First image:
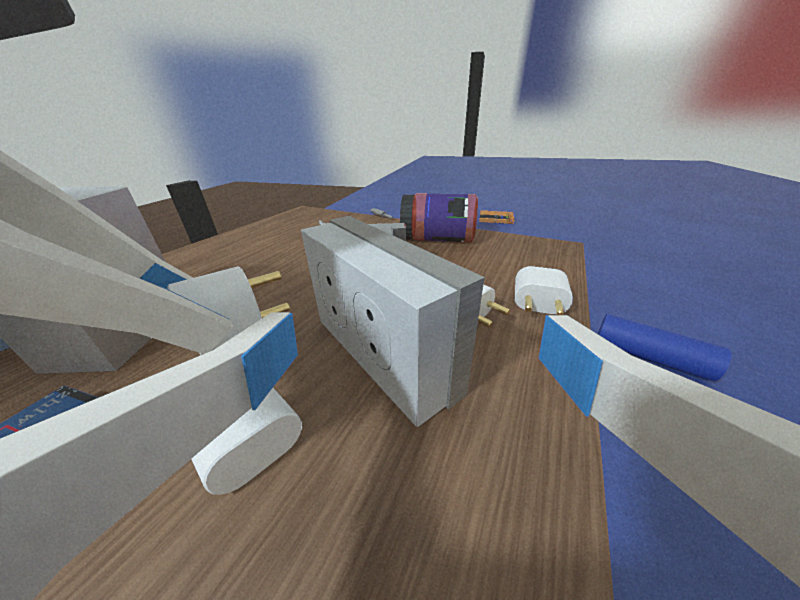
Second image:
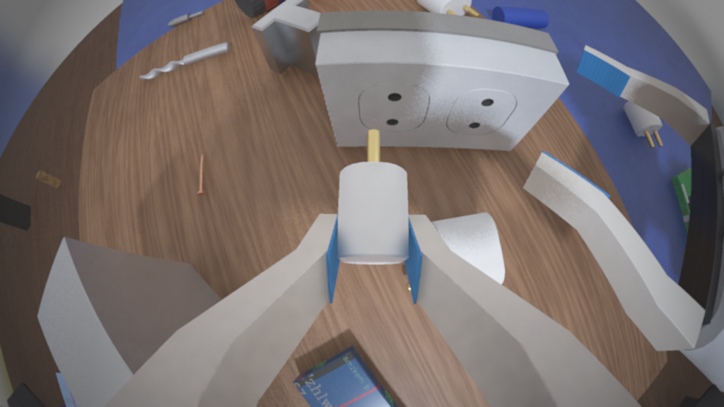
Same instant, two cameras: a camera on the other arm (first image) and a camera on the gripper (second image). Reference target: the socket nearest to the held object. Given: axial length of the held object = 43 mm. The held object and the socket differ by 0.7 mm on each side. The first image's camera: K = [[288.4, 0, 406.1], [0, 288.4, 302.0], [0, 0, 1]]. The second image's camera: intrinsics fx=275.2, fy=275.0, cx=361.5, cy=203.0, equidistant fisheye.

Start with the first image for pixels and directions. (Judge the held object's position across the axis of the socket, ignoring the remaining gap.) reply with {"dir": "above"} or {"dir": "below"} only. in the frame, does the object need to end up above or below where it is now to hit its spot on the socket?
{"dir": "below"}

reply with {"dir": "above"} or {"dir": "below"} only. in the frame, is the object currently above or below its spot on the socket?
{"dir": "above"}

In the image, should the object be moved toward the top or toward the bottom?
Bottom

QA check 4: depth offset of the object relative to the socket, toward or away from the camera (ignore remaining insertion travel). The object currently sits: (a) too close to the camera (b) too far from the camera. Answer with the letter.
b

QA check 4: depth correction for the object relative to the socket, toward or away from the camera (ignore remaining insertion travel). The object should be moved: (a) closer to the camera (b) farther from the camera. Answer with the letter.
a
